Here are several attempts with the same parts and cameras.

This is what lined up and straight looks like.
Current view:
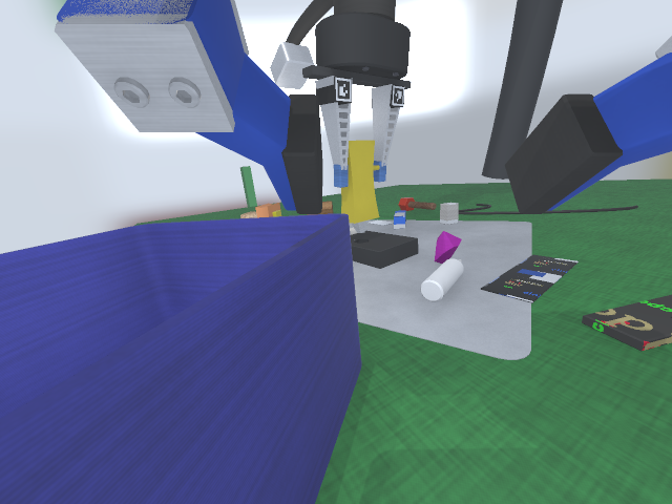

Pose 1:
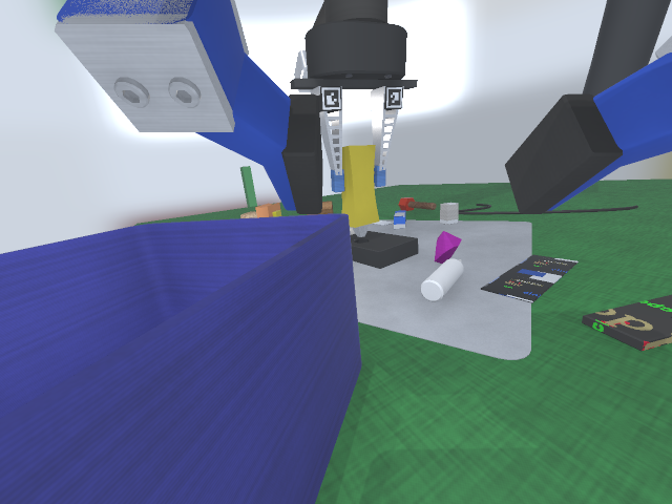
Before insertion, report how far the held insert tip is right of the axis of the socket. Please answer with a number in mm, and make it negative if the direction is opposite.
-0.1
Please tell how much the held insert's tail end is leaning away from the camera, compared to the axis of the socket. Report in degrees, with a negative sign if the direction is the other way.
0
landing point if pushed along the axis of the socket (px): (361, 241)
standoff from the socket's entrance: 4.9 mm

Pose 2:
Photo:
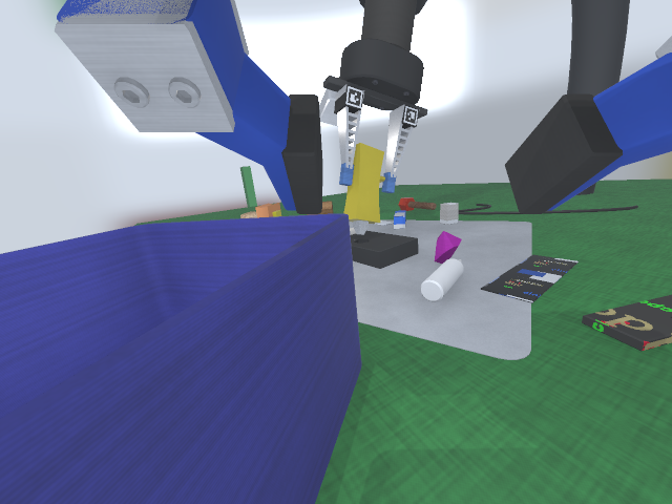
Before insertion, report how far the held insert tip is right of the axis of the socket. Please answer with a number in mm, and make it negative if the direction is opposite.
-0.6
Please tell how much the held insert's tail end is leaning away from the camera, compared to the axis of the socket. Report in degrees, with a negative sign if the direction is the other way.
18
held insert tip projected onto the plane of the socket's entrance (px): (361, 241)
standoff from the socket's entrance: 7.2 mm

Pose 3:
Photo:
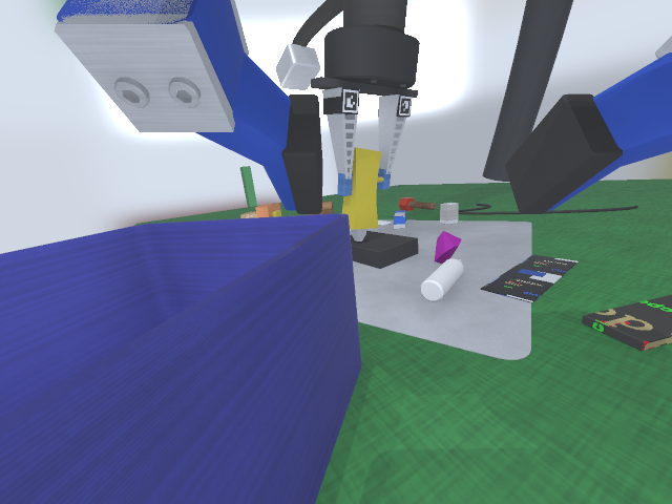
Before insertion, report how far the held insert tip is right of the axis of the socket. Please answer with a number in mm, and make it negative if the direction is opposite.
-3.1
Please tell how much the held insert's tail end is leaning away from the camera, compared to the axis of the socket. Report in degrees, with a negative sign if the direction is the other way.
6
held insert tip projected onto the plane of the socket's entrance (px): (358, 242)
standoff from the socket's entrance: 1.7 mm

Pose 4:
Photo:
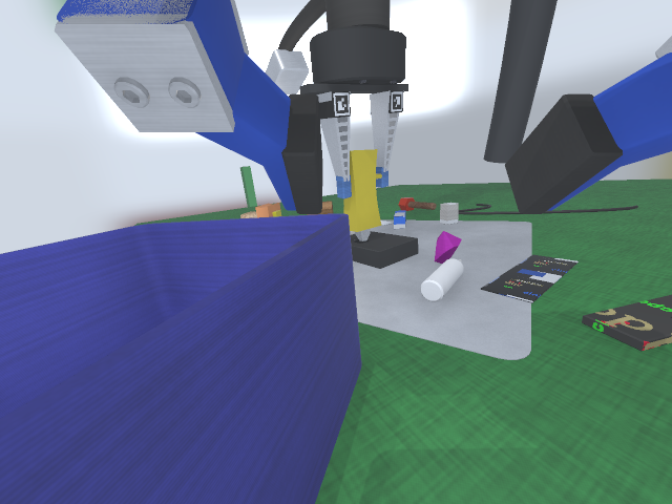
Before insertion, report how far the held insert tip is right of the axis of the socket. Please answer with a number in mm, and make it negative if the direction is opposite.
1.7
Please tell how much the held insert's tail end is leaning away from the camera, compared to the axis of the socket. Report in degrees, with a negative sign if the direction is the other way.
0
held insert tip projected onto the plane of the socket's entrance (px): (363, 241)
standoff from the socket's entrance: 0.9 mm

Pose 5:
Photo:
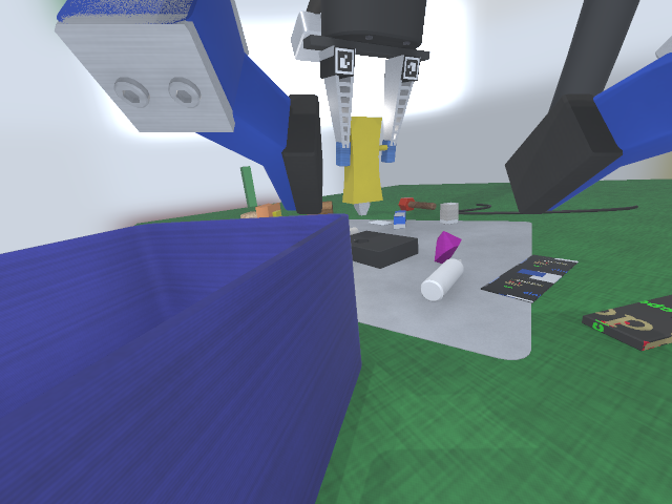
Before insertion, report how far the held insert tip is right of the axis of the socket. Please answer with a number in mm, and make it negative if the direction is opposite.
3.0
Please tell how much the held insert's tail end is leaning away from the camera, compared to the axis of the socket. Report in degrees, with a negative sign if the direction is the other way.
-1
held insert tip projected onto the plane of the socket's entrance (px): (364, 241)
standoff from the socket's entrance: 27.0 mm

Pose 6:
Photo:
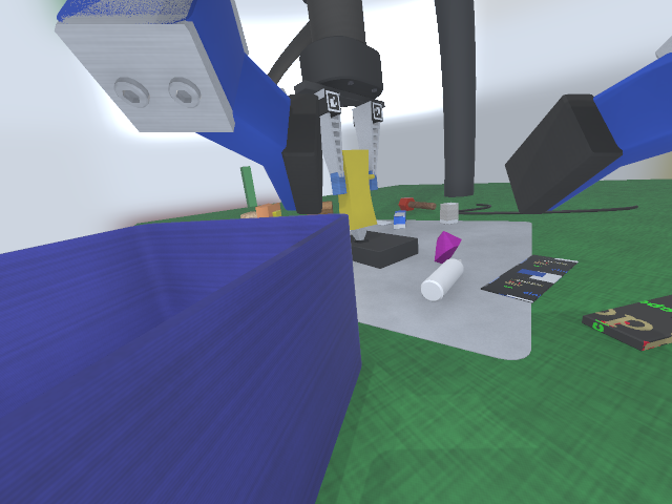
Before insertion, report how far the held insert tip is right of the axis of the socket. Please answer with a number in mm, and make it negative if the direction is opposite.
-1.4
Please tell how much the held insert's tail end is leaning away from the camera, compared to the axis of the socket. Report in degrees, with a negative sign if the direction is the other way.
5
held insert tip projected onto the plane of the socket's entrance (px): (360, 241)
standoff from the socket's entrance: 1.6 mm

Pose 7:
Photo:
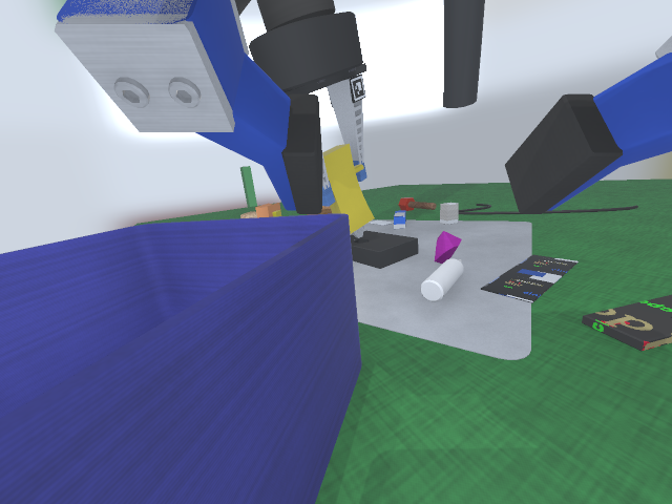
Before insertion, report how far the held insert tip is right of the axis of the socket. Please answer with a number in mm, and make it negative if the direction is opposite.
-1.7
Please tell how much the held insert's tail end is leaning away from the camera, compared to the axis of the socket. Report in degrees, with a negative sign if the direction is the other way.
-14
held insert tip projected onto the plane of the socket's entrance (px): (360, 242)
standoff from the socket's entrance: 6.2 mm
